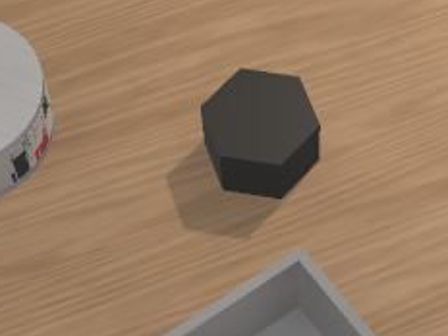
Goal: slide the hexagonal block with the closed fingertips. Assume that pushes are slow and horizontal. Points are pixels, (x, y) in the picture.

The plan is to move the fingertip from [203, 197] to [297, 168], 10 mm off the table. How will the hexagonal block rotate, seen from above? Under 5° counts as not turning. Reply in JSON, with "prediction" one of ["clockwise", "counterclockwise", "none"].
{"prediction": "counterclockwise"}
